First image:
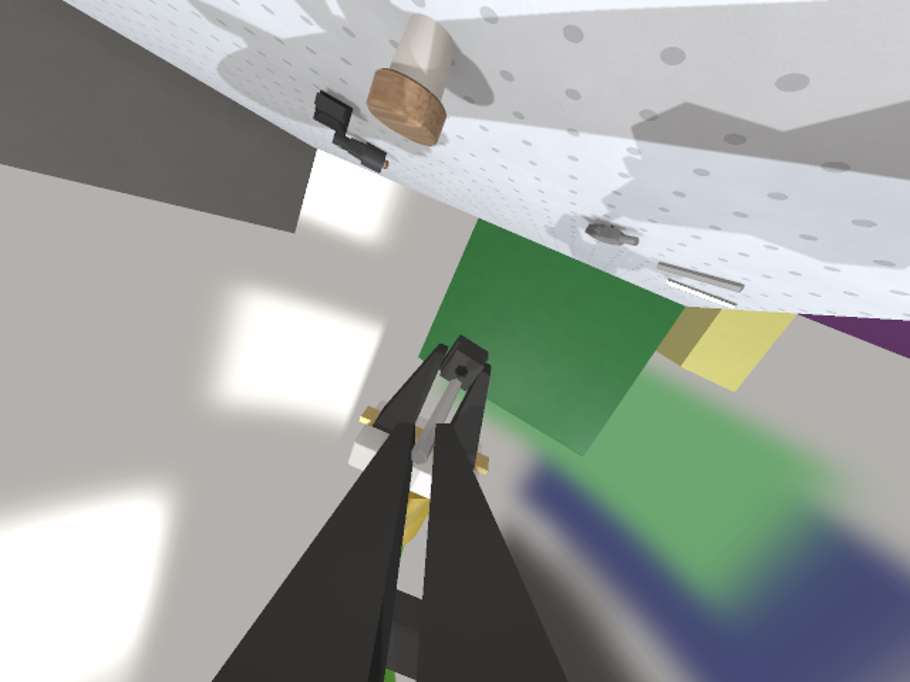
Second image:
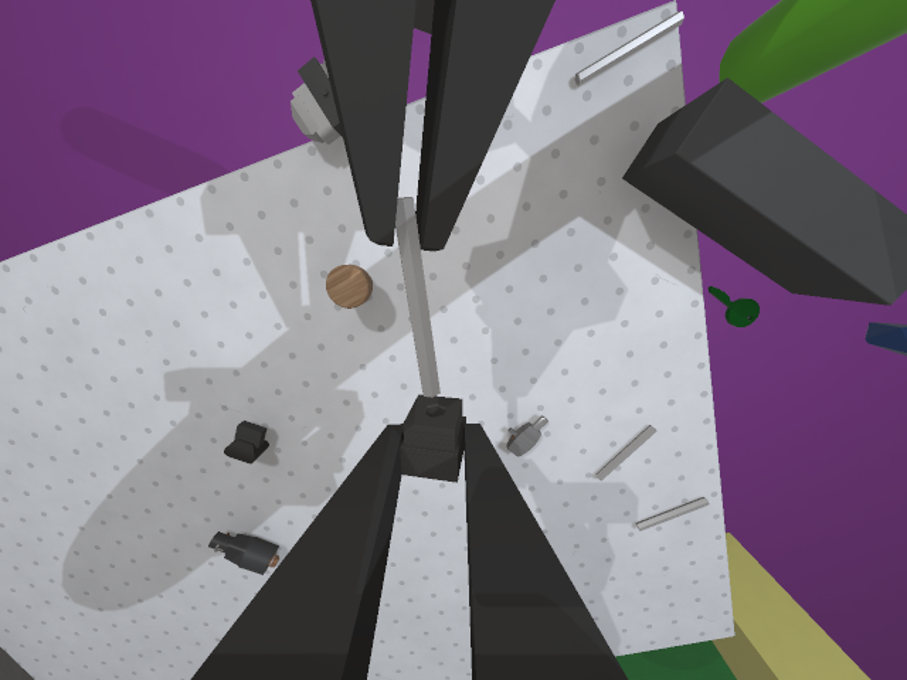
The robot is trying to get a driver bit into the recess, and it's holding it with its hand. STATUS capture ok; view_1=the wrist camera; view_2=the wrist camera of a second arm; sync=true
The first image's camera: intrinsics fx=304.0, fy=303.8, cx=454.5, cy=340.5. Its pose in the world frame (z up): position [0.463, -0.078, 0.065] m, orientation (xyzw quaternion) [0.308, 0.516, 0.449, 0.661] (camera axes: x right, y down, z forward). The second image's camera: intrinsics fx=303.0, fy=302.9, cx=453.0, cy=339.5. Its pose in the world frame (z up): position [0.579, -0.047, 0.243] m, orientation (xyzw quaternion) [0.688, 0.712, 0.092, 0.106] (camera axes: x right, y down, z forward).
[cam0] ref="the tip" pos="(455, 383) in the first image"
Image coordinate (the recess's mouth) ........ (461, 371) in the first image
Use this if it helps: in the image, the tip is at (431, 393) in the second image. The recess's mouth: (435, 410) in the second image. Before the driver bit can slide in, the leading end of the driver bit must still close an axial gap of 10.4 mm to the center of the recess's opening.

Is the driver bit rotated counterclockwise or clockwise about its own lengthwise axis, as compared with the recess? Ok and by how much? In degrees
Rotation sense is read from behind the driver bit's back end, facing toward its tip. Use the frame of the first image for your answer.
Can't tell exactly from this view: somewhere between 11° counterclockwise and 43° counterclockwise. I'd look again from closer, or from another side.
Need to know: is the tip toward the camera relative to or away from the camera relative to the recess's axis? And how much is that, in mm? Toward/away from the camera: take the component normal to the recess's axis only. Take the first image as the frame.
3.8 mm away
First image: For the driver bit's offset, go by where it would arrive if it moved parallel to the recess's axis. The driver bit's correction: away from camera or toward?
Toward the camera.
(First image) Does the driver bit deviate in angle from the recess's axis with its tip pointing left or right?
right
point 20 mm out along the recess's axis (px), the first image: (458, 386)
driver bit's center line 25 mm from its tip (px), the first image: (445, 404)
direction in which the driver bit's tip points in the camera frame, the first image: [0.22, -0.30, 0.93]
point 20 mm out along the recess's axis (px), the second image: (434, 365)
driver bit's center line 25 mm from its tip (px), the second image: (422, 331)
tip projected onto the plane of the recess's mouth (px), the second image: (432, 416)
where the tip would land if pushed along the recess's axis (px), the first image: (457, 376)
